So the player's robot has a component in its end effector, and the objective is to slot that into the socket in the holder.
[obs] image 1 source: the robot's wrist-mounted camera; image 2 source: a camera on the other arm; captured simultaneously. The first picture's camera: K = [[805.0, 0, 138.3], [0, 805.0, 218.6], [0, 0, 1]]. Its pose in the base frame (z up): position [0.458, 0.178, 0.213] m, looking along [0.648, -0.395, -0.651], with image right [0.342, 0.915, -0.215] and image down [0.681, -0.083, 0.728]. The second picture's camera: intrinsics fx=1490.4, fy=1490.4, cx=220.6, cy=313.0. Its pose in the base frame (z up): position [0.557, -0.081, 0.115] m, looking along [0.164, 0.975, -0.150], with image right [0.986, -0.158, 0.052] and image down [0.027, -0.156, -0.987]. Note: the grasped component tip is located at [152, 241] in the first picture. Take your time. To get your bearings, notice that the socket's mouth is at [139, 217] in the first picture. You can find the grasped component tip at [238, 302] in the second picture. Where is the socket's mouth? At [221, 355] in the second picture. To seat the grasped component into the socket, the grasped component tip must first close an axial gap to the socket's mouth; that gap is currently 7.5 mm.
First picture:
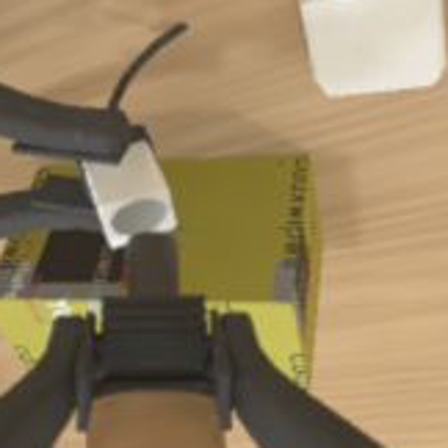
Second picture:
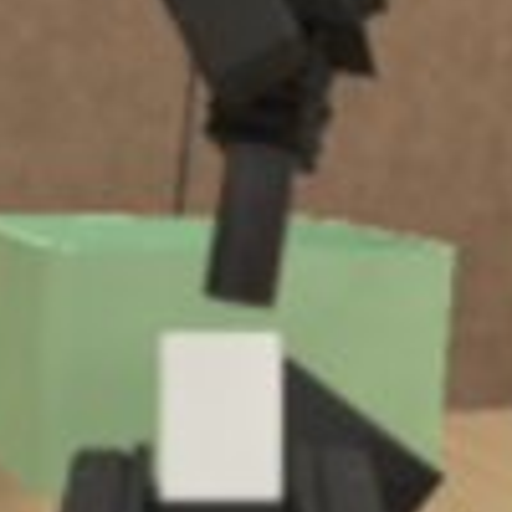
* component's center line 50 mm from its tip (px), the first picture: [155, 438]
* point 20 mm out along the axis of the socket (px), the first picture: [161, 271]
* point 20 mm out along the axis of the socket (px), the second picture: [221, 208]
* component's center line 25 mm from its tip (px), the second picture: [270, 109]
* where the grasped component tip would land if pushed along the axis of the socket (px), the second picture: [238, 358]
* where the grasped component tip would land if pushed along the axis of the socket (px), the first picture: [144, 222]
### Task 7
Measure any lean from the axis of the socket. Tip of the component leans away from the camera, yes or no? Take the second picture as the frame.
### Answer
Yes
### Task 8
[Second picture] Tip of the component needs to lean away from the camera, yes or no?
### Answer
No
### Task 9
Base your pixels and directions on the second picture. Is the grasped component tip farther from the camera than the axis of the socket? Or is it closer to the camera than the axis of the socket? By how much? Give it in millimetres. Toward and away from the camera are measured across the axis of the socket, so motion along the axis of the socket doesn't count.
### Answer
farther, 1.0 mm
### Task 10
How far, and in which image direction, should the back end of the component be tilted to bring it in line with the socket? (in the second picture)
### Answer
9.6° to the left
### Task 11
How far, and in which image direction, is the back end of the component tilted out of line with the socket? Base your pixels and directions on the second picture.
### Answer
9.6° to the right
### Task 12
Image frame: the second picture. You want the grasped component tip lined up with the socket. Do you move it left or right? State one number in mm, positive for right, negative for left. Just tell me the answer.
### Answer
-2.2
